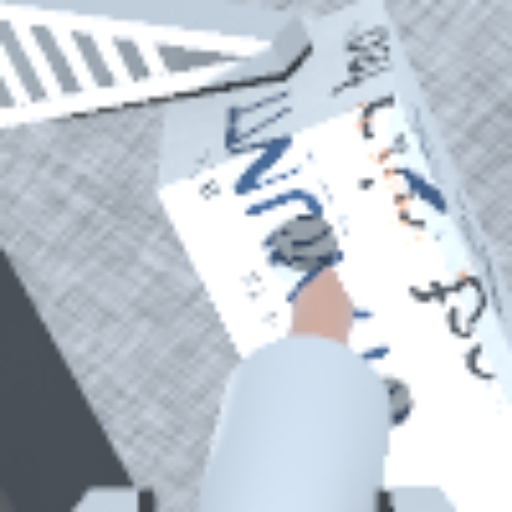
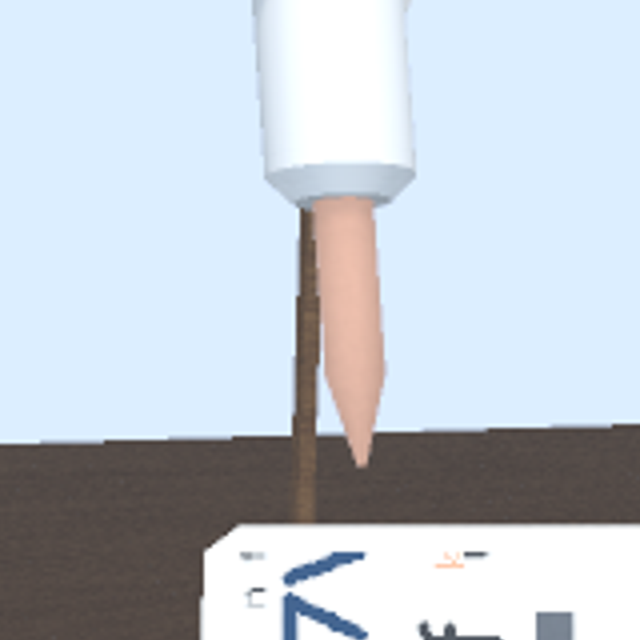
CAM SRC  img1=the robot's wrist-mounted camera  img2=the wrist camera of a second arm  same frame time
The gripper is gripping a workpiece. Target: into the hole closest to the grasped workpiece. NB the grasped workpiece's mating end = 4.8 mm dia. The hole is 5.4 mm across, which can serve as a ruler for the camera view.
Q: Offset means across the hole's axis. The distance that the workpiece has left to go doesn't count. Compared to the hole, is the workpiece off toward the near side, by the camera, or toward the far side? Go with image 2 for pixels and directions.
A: Toward the far side, 1.9 mm.

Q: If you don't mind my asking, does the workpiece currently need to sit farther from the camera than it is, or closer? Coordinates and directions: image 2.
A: closer

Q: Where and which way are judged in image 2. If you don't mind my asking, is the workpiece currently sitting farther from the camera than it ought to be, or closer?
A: farther

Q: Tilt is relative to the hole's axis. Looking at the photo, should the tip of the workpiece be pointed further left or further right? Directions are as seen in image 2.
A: It should be pointed further left.

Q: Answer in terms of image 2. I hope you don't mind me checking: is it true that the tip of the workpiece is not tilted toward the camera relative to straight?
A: Yes

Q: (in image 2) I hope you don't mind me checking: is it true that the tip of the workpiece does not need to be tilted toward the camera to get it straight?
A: No

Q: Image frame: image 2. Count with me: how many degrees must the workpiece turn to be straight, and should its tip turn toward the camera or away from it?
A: 4.0 degrees, toward the camera.
